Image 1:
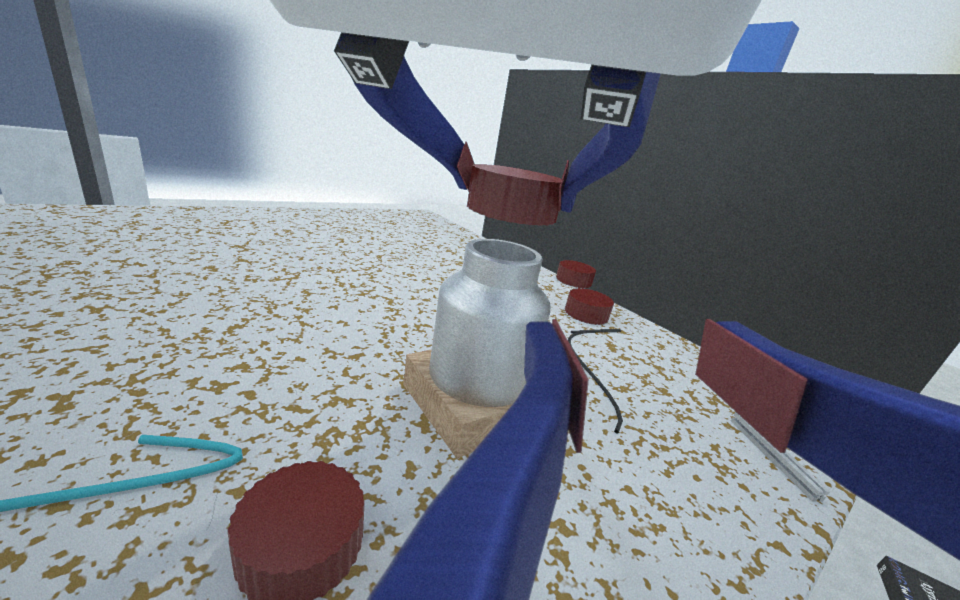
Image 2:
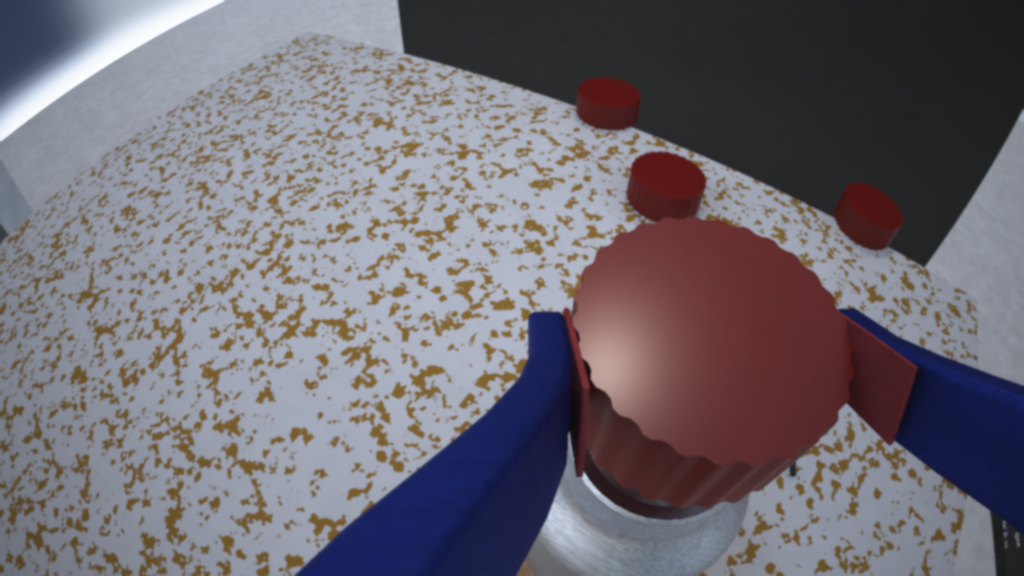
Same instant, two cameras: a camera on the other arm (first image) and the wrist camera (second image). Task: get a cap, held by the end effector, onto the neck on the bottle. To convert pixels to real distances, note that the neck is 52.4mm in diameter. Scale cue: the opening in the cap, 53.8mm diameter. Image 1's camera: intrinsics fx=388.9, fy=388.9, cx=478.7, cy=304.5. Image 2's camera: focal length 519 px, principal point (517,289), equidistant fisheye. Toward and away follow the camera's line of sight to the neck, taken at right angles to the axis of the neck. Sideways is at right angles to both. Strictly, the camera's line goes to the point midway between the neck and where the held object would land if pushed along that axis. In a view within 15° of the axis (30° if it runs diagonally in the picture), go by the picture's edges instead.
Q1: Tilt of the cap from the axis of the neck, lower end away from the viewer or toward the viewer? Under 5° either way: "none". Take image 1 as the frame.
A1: none
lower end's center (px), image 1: (511,212)
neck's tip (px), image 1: (504,250)
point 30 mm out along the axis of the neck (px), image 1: (513,205)
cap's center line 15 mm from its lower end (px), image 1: (515,189)
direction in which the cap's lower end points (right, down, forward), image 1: [-0.16, 0.90, 0.41]
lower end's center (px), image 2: (689,385)
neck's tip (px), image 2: (664,430)
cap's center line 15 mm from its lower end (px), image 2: (708,349)
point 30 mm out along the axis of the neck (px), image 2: (696,374)
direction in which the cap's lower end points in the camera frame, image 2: [0.00, 0.63, 0.77]
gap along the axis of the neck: 25.2 mm
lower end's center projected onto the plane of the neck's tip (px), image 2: (663,430)
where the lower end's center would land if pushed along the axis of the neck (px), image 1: (504,250)
